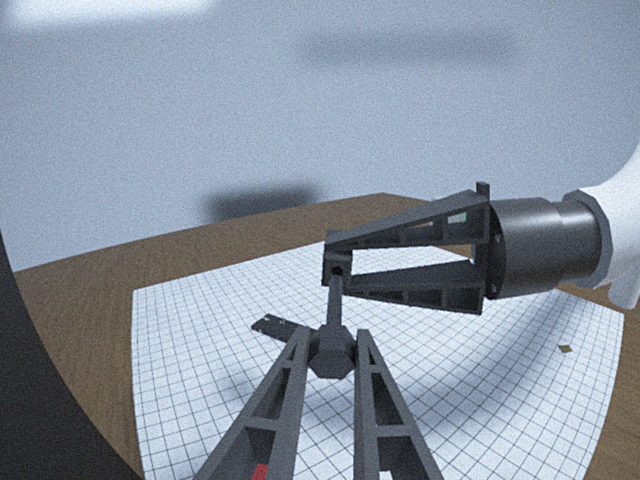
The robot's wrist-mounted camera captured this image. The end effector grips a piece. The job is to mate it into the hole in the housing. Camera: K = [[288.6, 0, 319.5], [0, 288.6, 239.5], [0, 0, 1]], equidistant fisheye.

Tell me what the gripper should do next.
Tilt the piece's rear end 2.1° to the near side, pivoting on its leading end. Shift the piece 4.6 mm to the far side. Then guide it straight in.
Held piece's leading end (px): (336,278)
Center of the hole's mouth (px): (336,272)
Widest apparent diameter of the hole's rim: 12 px
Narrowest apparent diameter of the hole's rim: 11 px
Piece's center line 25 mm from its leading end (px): (334,303)
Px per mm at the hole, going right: 1.6
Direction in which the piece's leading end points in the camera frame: [0.07, -0.38, 0.92]
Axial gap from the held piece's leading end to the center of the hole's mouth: 17.5 mm
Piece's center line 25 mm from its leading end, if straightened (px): (334,302)
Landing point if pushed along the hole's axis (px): (337,265)
